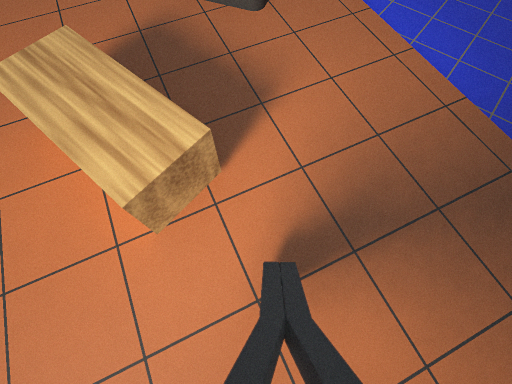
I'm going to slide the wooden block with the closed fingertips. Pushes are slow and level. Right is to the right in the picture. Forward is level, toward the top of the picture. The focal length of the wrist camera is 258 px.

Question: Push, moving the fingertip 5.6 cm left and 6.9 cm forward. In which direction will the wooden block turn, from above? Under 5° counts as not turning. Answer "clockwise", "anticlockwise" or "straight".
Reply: anticlockwise

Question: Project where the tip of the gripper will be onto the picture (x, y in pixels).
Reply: (177, 149)

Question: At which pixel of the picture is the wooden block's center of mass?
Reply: (109, 125)

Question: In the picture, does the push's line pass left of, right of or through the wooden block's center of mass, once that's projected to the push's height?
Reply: Right of it
